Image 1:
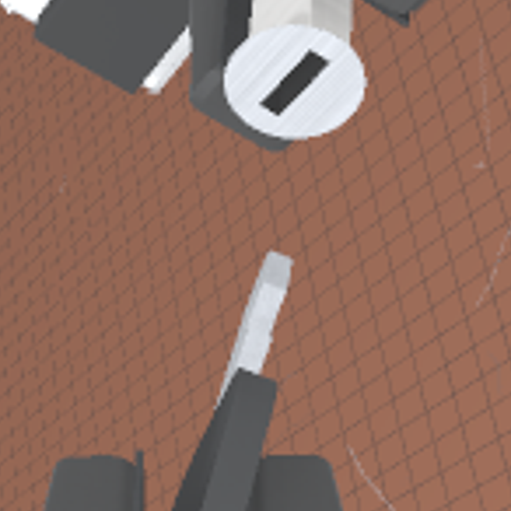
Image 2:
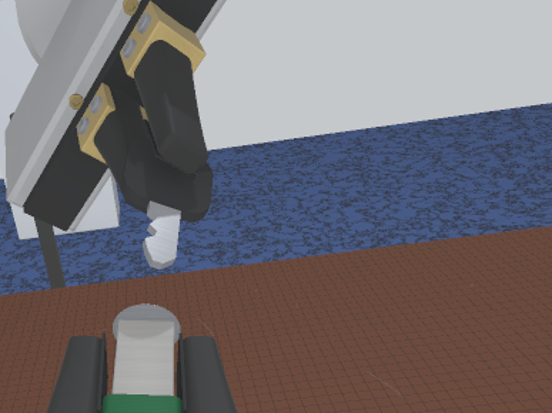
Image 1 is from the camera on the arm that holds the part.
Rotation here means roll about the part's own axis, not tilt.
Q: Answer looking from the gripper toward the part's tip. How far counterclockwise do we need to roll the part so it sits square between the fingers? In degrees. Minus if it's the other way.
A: 16
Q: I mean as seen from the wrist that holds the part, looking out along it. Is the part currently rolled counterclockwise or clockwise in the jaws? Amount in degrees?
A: clockwise, 16 degrees
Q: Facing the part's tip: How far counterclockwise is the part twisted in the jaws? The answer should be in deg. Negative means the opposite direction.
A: 16
